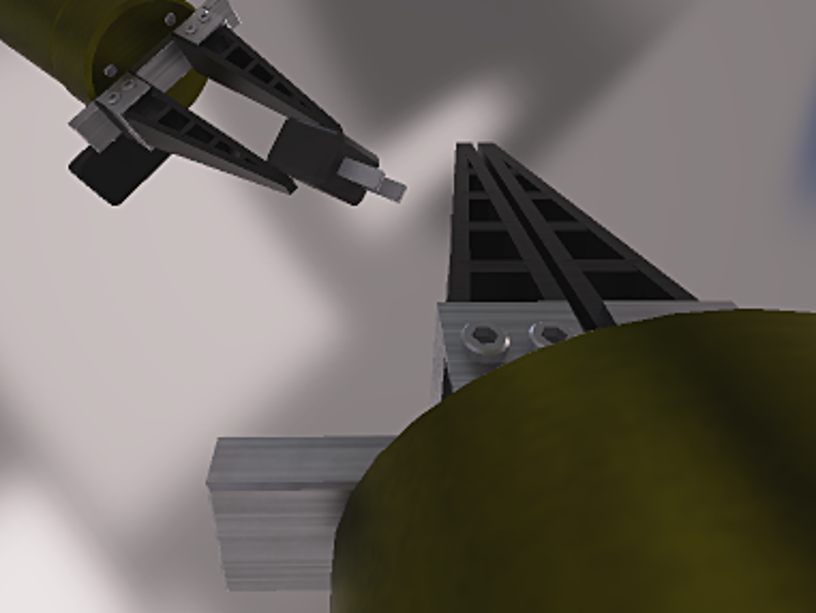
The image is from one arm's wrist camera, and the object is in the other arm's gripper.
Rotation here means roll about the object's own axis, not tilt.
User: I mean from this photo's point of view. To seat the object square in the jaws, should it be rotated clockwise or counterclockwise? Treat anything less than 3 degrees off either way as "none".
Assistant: clockwise

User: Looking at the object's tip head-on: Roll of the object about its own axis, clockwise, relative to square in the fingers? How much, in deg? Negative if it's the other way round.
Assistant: -20

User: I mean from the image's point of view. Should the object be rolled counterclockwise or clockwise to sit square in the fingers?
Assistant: clockwise

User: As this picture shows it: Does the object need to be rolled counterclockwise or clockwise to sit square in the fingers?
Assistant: clockwise
